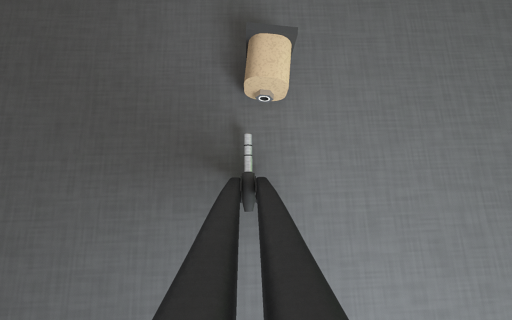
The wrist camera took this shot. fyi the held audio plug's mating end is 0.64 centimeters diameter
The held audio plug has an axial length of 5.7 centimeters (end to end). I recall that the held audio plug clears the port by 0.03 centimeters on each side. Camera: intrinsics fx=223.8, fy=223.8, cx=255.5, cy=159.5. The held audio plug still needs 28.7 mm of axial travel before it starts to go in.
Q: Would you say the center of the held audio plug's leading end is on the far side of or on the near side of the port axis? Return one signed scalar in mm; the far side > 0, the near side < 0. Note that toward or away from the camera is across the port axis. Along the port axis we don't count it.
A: 2.3

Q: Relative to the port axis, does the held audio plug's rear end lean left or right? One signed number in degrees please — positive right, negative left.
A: 6
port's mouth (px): (264, 98)
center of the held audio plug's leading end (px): (247, 133)
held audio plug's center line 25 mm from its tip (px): (248, 166)
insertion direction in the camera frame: [0.09, -0.98, 0.18]
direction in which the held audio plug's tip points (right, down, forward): [-0.02, -0.98, 0.19]
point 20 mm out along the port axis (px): (262, 123)
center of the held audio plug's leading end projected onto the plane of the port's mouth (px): (251, 98)
